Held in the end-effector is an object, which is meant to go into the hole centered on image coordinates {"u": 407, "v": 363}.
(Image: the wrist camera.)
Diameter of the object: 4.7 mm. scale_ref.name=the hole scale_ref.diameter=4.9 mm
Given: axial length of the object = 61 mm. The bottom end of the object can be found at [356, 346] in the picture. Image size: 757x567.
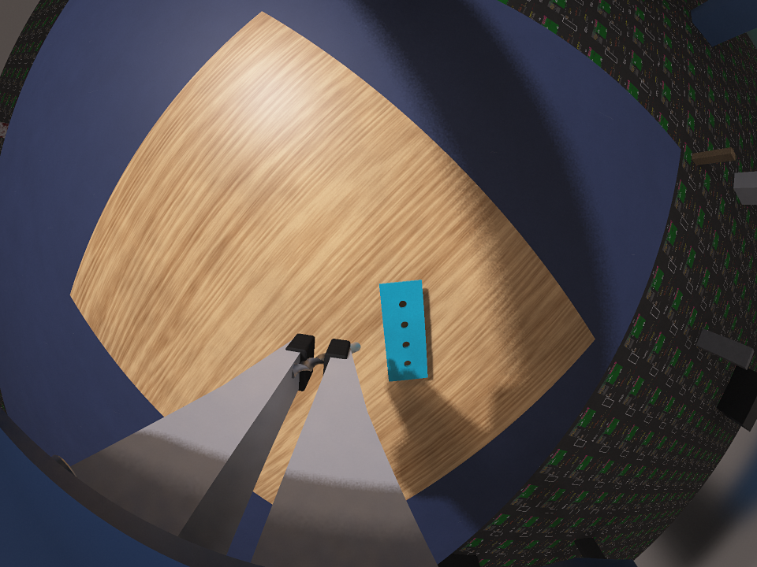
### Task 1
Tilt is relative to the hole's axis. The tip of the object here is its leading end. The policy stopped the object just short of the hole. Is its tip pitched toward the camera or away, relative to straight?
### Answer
Its tip is pitched away from the camera.
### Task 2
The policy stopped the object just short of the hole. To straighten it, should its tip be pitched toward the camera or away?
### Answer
Its tip should be pitched toward the camera.
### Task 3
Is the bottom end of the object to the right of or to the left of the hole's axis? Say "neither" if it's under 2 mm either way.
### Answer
Left
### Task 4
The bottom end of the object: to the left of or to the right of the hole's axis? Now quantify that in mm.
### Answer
Left, 28.4 mm
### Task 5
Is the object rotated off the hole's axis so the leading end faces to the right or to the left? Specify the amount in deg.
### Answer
Right, 15 degrees
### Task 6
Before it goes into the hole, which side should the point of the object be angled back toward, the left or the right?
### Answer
It should be angled back toward the left.
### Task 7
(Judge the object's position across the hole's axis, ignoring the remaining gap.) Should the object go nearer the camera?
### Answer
No
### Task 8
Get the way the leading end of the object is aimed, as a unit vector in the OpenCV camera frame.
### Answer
[0.28, 0.06, 0.96]
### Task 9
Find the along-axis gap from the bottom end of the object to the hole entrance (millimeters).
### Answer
42.8 mm
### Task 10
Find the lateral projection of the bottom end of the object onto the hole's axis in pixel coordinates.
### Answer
[414, 396]
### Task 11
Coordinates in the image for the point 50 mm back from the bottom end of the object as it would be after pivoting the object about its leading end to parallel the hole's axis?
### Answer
[346, 398]
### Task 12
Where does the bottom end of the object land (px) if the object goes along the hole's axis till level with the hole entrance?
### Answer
[361, 321]
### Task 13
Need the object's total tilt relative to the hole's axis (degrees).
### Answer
21 degrees
